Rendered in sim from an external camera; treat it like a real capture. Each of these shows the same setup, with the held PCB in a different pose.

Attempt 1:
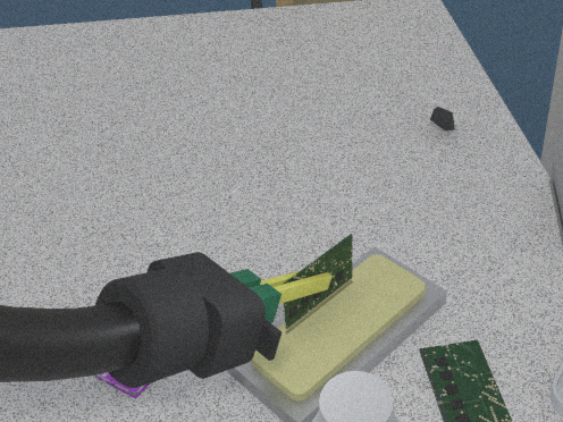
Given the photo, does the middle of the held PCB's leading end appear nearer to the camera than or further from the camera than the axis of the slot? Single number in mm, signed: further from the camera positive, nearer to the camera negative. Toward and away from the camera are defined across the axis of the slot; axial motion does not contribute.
0.0
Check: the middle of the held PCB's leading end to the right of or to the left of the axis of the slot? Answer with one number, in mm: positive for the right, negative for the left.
0.0
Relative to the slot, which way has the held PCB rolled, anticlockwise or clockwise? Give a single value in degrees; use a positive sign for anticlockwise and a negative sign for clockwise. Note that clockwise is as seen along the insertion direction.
0
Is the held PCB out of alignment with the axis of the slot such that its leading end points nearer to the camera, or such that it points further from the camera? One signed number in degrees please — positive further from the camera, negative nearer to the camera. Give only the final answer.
0
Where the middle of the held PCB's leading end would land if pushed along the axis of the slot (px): (320, 306)

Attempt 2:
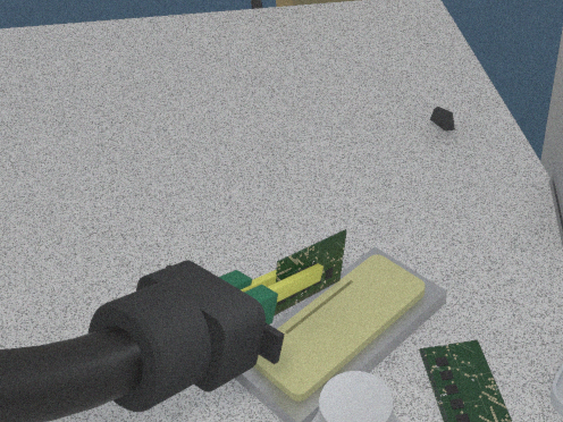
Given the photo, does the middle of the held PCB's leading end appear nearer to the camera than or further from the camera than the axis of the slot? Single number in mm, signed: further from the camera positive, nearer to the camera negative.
-9.8
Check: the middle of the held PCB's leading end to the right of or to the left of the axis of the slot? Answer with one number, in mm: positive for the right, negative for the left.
-10.8
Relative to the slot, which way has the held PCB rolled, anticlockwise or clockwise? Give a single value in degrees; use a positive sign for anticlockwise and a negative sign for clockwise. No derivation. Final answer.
0
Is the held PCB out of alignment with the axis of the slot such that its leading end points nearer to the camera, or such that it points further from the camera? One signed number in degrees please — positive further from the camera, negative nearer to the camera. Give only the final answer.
-11
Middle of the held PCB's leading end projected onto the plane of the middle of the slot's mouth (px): (308, 315)

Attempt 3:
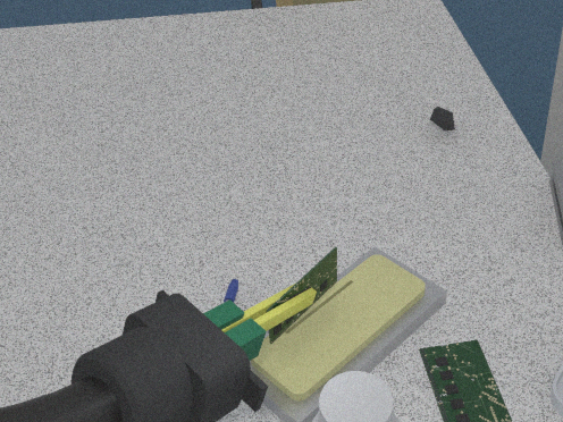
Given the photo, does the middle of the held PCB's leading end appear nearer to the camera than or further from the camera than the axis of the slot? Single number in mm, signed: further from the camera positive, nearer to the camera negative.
-13.1
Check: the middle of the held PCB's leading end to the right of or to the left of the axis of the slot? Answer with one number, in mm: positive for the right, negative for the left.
-13.9
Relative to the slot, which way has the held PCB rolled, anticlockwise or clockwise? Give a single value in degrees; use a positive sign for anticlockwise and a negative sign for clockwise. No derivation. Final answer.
2
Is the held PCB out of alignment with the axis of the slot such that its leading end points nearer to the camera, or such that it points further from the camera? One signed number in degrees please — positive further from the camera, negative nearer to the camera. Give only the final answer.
12
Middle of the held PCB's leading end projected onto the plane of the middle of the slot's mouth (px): (304, 318)

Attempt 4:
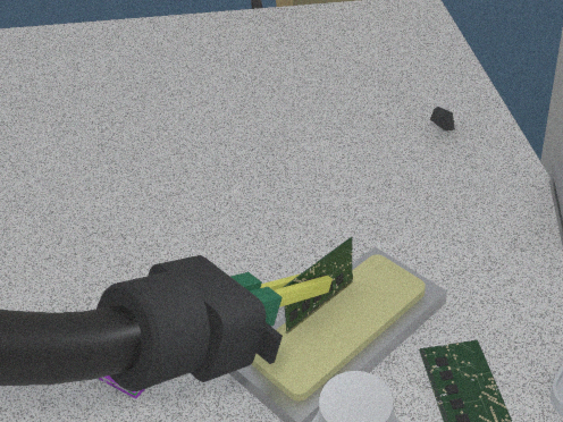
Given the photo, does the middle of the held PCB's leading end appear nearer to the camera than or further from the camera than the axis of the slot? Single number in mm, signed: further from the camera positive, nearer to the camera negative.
-0.2
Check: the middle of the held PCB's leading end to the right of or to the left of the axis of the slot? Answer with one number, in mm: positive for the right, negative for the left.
0.3
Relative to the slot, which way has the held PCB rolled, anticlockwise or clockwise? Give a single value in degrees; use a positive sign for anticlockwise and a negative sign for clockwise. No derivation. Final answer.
0
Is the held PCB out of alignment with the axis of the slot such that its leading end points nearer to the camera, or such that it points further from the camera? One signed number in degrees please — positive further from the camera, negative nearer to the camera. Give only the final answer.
0
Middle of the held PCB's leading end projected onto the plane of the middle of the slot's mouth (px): (320, 306)

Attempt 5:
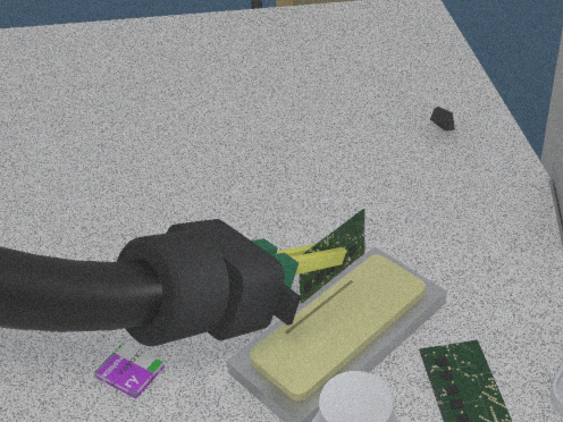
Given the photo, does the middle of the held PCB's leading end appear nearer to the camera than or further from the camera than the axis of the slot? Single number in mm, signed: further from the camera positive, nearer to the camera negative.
12.2
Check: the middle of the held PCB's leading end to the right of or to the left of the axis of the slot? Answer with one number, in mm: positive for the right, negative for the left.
12.5
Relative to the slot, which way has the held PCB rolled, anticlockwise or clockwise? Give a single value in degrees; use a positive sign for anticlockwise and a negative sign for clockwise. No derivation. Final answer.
1
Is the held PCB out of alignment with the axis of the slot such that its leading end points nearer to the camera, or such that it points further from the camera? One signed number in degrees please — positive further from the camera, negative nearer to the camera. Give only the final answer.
0
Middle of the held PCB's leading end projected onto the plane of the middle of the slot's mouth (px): (334, 295)

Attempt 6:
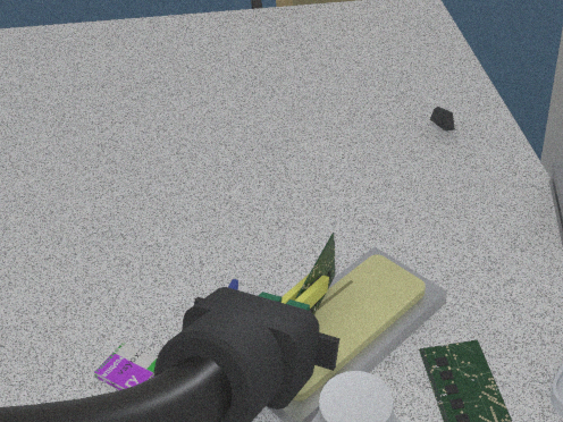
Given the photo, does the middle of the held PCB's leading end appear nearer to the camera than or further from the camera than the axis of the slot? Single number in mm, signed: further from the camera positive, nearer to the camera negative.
-2.4
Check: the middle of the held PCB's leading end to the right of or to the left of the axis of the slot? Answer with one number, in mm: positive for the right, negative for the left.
-2.2
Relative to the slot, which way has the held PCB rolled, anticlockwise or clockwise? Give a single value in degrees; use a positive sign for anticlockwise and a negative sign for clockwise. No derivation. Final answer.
23
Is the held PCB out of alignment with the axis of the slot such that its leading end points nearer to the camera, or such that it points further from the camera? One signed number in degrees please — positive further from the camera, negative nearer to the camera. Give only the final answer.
0
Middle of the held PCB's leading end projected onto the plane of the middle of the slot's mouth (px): (317, 308)

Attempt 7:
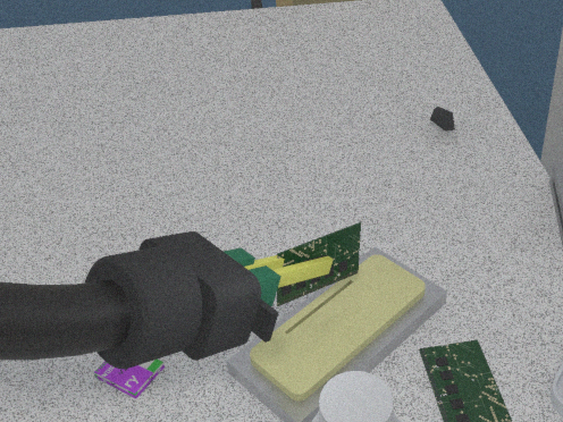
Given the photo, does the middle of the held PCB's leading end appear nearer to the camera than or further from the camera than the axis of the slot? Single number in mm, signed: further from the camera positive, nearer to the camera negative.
-10.6
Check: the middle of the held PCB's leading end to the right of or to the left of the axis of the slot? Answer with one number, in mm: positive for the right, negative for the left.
-0.8
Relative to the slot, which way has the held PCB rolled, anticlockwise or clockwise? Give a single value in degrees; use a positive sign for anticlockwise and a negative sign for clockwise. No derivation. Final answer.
-12
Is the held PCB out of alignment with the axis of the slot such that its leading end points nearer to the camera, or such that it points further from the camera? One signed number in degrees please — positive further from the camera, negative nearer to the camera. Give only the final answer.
-7
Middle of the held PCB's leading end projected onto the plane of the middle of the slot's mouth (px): (319, 315)
